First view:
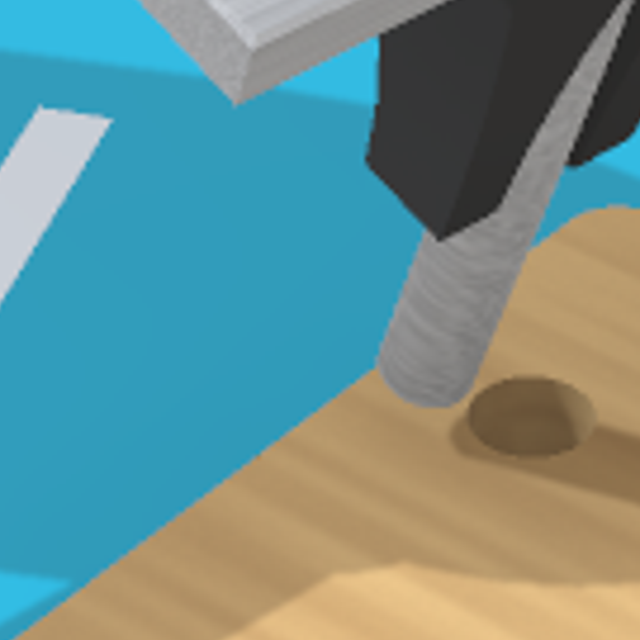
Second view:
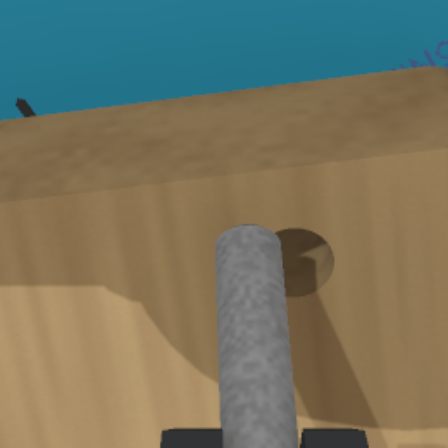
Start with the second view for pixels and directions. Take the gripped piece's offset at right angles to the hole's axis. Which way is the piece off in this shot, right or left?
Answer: It's off to the left.
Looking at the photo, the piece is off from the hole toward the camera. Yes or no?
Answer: Yes
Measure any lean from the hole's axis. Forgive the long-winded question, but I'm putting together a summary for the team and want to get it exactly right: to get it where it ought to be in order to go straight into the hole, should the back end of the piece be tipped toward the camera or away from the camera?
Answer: Toward
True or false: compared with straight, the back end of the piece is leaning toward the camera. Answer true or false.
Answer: false
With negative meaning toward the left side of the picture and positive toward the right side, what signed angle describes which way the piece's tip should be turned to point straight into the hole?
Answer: -2°
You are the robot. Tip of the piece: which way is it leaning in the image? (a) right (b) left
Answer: a
